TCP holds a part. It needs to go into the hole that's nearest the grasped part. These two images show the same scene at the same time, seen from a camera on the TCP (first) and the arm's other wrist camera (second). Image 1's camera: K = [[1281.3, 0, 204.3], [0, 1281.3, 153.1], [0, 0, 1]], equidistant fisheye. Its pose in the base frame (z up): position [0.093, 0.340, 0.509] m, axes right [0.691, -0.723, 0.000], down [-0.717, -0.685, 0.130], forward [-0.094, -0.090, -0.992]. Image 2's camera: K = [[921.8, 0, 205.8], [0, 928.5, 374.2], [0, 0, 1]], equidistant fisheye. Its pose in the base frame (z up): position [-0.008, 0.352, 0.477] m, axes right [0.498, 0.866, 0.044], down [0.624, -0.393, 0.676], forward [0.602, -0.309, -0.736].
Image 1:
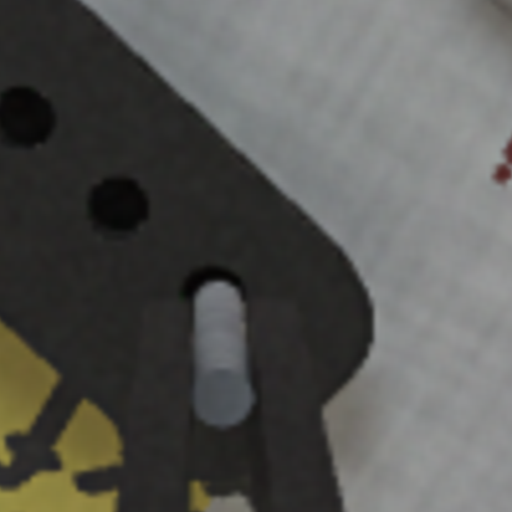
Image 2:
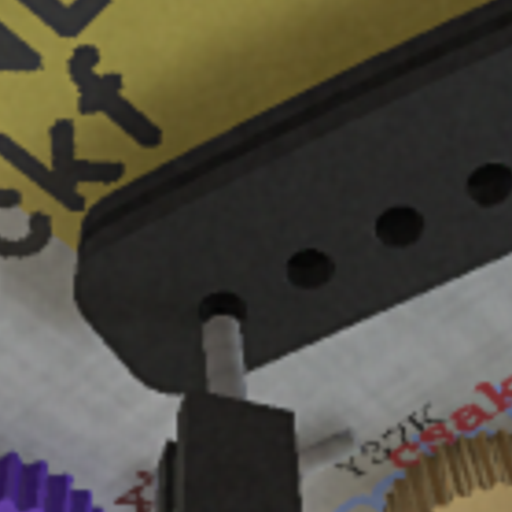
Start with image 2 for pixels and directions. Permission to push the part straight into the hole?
Yes. It's lined up and straight, so push it straight in.
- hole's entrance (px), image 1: (212, 297)
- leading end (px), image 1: (218, 305)
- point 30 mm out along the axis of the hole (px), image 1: (213, 378)
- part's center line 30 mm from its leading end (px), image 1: (221, 390)
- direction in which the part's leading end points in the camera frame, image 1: [0.00, -0.13, 0.99]
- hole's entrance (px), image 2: (222, 311)
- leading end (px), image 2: (221, 329)
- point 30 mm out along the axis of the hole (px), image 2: (235, 463)
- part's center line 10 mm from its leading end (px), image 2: (226, 376)
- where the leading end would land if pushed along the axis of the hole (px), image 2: (220, 314)
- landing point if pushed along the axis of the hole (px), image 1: (217, 297)
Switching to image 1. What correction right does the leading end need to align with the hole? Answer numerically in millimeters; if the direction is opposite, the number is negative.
-0.7
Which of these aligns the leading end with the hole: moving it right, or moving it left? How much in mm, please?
left, 0.7 mm
